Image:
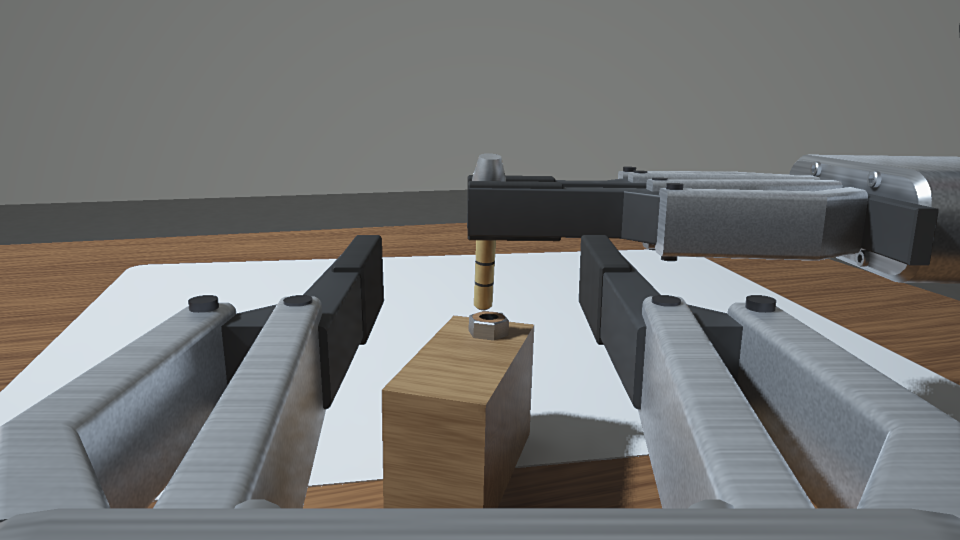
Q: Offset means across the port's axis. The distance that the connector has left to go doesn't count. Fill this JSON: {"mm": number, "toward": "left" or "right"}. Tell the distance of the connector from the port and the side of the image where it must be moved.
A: {"mm": 2.1, "toward": "right"}
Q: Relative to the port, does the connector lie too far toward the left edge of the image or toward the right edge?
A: It lies too far toward the left edge.
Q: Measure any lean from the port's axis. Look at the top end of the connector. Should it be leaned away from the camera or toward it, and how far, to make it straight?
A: Away from the camera, 9 degrees
